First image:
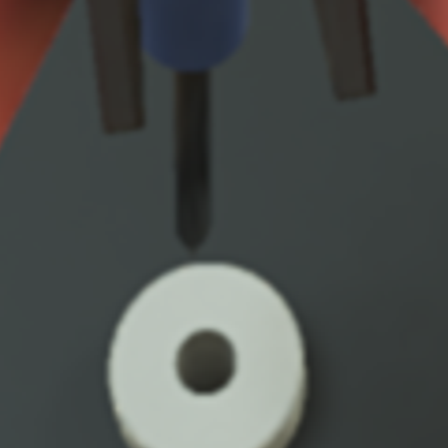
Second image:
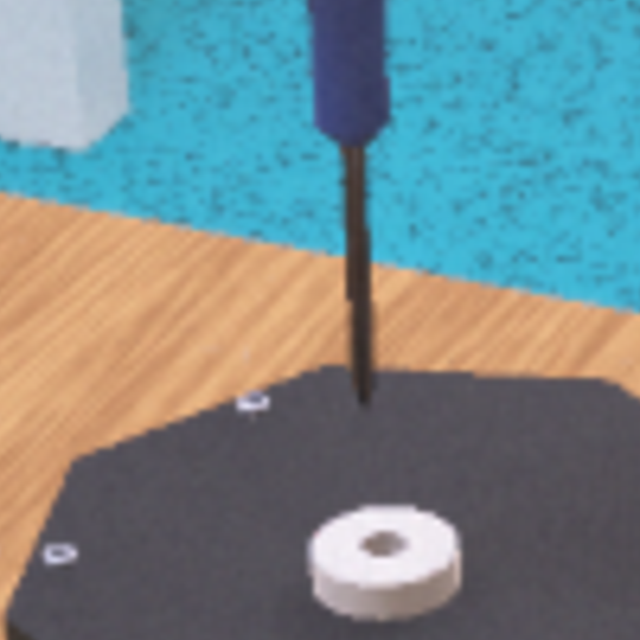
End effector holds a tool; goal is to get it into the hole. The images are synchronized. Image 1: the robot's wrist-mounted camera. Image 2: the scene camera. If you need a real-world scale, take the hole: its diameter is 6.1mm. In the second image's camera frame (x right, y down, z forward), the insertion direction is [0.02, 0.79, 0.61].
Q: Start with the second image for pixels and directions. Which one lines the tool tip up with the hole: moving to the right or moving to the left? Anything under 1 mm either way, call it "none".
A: right
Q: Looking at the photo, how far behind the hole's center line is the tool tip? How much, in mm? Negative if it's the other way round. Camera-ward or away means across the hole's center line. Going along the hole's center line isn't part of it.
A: 2.5
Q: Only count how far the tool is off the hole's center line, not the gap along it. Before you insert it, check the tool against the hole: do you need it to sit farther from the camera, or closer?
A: Closer
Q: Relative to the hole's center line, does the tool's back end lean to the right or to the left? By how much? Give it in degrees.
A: right, 1°
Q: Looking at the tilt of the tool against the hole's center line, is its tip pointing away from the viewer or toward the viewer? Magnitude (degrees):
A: toward, 6°
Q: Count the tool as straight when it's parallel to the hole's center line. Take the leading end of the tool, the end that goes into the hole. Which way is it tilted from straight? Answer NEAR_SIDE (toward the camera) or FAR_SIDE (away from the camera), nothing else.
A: NEAR_SIDE
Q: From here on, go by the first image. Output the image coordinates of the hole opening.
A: (206, 362)
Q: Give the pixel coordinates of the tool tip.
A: (192, 255)
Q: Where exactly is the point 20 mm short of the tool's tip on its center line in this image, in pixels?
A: (192, 134)
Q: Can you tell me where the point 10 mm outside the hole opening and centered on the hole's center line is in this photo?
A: (199, 319)
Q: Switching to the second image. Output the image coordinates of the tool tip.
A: (364, 412)
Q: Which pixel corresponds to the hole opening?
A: (384, 544)
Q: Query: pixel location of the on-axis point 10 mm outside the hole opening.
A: (379, 472)
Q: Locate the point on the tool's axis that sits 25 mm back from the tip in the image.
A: (356, 218)
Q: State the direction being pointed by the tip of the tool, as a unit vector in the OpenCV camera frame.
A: [0.00, 0.85, 0.53]
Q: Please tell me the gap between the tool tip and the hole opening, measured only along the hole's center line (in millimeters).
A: 17.1 mm
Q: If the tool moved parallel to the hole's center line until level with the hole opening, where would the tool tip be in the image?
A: (372, 534)
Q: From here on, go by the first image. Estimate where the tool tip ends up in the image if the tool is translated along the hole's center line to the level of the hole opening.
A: (204, 330)
